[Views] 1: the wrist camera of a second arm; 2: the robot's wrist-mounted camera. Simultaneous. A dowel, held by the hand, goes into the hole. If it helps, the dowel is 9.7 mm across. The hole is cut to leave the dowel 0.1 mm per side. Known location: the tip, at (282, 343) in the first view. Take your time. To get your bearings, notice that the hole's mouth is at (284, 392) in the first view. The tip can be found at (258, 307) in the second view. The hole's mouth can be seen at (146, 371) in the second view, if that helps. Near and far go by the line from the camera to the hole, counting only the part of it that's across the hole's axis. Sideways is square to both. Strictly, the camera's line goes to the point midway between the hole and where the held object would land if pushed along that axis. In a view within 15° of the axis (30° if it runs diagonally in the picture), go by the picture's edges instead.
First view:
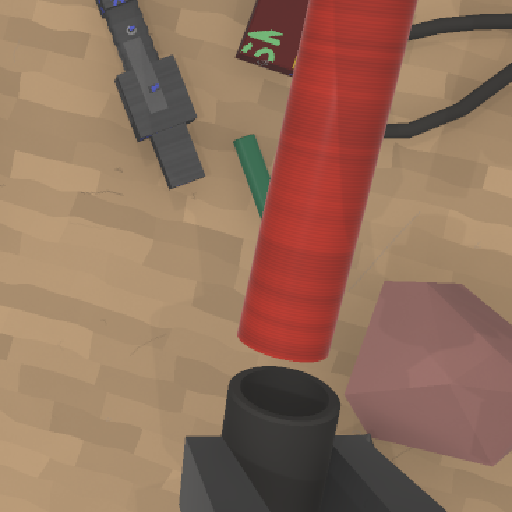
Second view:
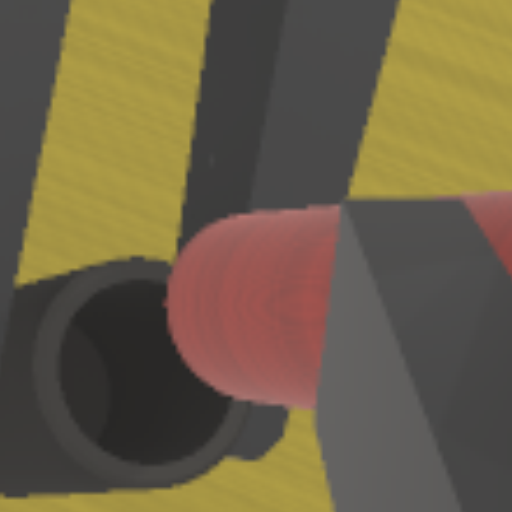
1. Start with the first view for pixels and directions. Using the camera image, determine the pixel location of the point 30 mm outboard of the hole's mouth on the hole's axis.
(325, 151)

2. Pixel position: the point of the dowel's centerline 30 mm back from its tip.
(345, 73)

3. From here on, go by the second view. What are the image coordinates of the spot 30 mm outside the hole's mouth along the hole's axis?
(361, 336)

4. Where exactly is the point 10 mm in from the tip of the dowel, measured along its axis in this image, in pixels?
(308, 308)

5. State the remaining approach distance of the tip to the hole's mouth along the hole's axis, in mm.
8.8 mm

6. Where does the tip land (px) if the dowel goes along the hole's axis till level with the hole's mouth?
(201, 318)

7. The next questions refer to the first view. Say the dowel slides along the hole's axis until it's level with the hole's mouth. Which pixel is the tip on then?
(271, 409)

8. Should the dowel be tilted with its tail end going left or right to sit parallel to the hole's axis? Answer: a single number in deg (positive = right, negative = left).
-3

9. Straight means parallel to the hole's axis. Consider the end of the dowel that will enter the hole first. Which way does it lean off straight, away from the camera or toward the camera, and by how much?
Toward the camera, 8°

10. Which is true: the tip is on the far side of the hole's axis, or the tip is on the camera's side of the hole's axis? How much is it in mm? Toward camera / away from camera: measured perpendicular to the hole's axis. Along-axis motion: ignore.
camera's side, 4.2 mm

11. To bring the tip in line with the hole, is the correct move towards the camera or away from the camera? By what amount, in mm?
away, 4.2 mm

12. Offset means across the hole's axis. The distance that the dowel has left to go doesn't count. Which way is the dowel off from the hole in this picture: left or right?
left

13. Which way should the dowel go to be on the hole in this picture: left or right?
right

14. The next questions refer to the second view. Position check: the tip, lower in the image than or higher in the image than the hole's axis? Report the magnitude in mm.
higher, 2.2 mm

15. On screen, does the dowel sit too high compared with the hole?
Yes
